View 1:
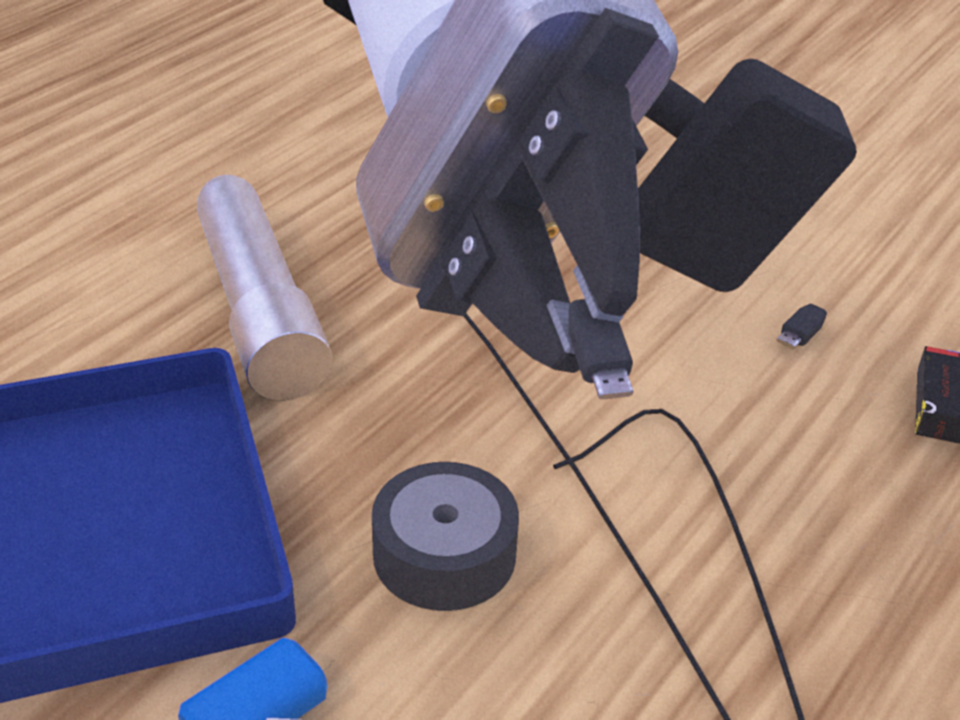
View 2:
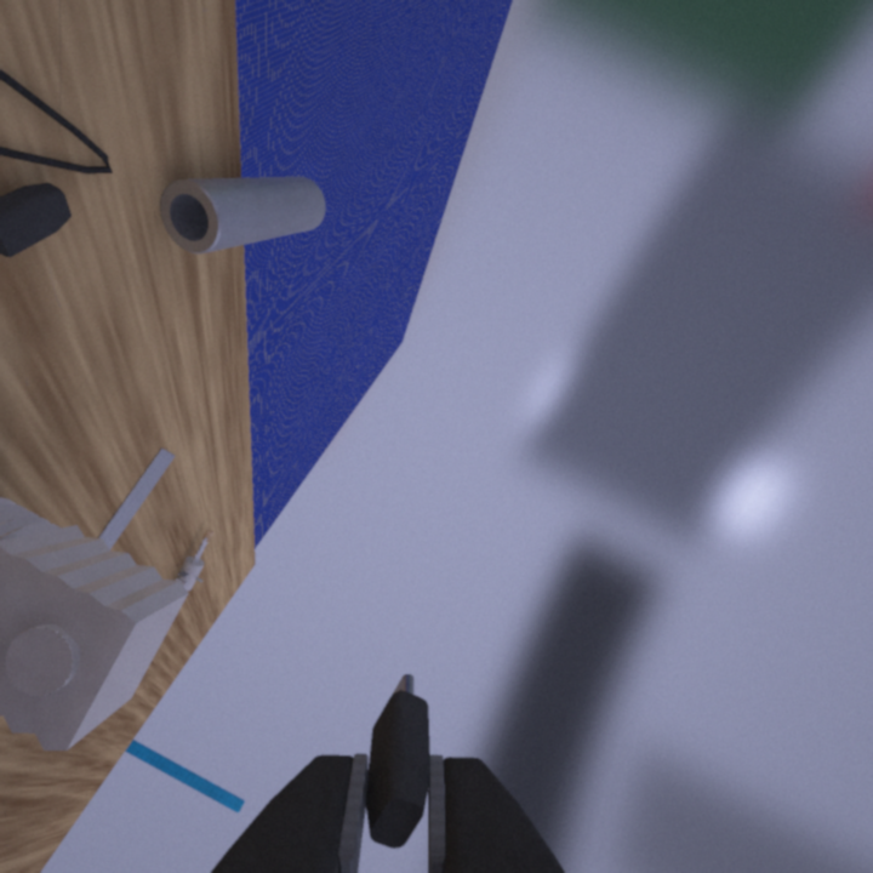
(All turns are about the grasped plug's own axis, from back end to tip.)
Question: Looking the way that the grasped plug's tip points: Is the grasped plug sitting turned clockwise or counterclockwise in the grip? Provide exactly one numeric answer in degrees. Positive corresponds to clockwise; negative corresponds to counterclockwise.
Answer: 26
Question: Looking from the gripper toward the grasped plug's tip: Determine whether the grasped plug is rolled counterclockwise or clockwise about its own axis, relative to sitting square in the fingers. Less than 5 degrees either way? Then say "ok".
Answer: Clockwise
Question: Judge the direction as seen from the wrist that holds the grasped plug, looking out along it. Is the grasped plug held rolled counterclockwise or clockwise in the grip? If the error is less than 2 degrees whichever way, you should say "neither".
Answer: Clockwise
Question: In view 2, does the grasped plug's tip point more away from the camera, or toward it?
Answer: Away
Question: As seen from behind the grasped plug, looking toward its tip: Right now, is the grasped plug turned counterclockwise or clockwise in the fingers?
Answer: Clockwise
